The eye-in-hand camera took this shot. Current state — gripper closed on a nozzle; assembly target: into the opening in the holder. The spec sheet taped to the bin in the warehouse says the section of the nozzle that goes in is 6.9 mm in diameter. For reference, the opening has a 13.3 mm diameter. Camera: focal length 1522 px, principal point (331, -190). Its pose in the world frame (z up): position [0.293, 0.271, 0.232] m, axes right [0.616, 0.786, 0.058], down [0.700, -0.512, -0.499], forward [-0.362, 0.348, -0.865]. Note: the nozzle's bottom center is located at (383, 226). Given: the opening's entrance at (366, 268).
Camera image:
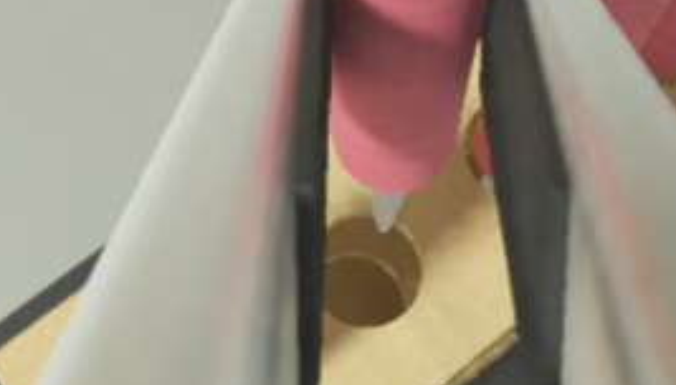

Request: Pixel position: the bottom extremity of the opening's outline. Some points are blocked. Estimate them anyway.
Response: (366, 328)
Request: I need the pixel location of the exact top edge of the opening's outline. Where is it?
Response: (365, 211)
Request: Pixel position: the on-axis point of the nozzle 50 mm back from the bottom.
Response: (398, 82)
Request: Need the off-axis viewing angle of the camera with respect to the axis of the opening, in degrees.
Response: 14 deg
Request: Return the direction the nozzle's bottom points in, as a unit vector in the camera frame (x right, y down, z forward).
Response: [0.00, 0.48, 0.88]
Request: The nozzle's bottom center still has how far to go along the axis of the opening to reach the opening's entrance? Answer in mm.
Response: Hard to tell from nearly end-on: probably 0 to 13 mm. A side view would help.
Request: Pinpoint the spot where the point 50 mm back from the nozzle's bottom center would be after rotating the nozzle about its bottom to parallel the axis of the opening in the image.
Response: (435, 69)
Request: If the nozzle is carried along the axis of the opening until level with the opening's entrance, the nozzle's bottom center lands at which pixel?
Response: (377, 244)
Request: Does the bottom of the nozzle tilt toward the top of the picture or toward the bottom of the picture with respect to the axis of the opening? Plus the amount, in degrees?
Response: up, 1 deg
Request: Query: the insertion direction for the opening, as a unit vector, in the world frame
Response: [0.00, 0.00, -1.00]
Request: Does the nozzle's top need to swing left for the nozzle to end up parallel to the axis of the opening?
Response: no
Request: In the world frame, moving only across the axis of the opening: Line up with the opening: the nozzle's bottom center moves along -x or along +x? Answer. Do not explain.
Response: +x
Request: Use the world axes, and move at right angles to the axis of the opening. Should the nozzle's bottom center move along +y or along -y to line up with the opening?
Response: -y
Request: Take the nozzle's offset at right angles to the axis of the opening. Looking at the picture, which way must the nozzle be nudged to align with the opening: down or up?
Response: Down
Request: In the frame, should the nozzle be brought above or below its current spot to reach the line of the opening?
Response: Below
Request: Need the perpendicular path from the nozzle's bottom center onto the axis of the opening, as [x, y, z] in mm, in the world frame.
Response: [1.4, -2.8, 0.0]
